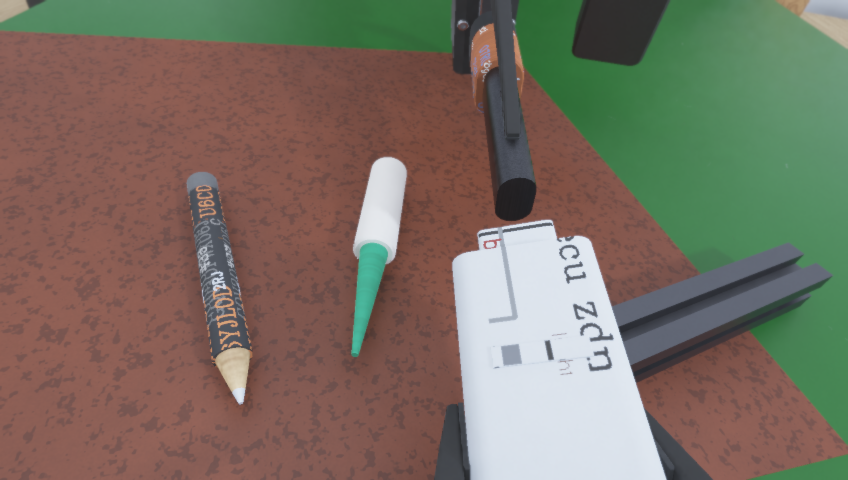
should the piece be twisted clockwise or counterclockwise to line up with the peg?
clockwise
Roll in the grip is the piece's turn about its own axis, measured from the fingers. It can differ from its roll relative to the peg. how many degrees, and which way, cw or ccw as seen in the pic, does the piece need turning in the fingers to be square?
10.9° cw
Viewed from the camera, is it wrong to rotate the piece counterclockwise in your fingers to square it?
Yes
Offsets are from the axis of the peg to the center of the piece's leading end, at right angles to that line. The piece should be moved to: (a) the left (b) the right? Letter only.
b
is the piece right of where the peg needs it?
no
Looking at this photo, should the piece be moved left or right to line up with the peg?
It should be moved right.
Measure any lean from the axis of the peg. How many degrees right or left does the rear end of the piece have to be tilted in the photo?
2.3° left.
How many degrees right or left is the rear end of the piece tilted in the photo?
2.3° right.
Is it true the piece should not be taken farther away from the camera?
No
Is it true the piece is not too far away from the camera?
Yes
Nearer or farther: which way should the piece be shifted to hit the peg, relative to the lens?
Farther
